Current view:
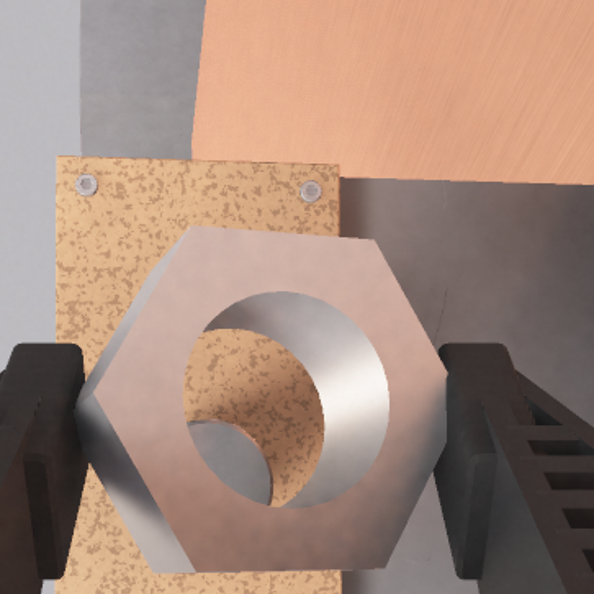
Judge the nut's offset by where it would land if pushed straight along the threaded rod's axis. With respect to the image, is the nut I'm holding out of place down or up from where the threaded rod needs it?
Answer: up

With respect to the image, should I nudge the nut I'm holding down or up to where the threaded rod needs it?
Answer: down

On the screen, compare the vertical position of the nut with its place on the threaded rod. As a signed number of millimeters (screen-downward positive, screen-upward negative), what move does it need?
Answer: +7 mm

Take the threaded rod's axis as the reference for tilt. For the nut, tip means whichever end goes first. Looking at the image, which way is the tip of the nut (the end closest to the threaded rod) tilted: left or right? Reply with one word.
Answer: left

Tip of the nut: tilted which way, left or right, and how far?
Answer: 11° to the left

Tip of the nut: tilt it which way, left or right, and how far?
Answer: 11° to the right

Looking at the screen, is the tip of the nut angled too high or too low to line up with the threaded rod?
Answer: Too low

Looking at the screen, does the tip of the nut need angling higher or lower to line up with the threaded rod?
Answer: Higher
